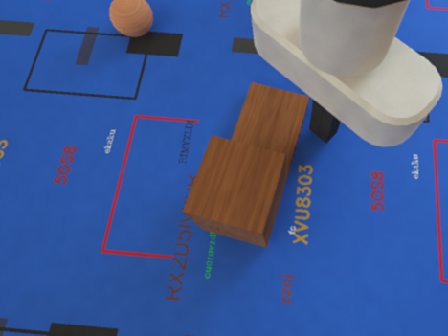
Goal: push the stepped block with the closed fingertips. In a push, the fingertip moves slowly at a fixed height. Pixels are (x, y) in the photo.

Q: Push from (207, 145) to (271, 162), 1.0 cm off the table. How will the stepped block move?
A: It slides, and turns clockwise by about 40° (seen from above).
